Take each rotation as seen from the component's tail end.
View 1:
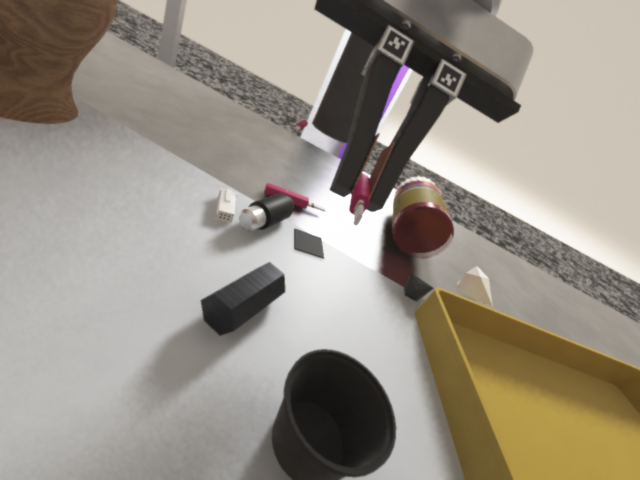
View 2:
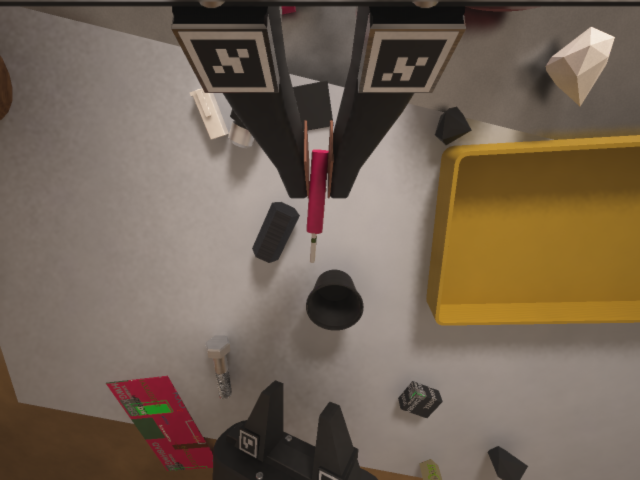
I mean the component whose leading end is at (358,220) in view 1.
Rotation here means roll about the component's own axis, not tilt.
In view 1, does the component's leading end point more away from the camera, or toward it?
Toward

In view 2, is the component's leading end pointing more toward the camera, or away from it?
Away
